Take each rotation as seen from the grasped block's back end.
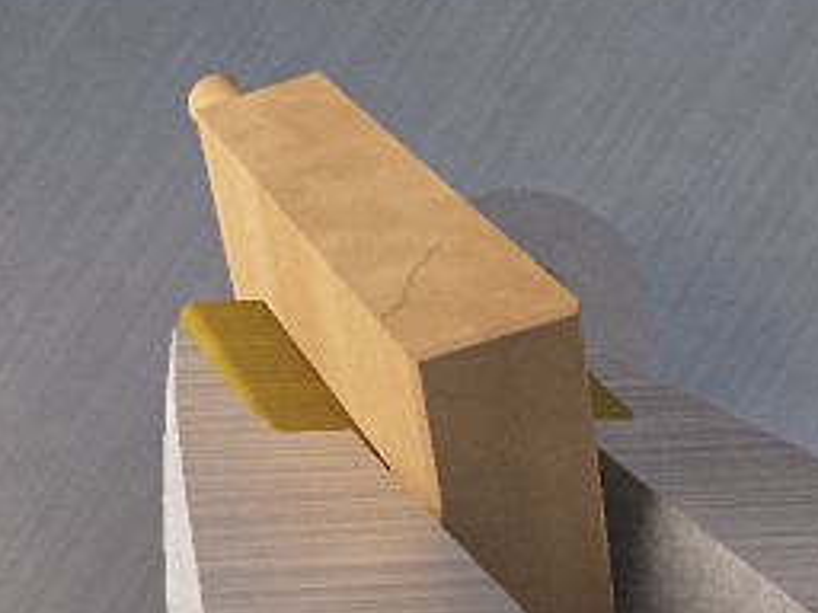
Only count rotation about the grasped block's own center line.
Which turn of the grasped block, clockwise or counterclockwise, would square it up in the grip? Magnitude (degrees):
17.3 deg clockwise

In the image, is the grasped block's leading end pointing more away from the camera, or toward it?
Away

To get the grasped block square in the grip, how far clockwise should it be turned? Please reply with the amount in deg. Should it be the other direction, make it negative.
+17.3
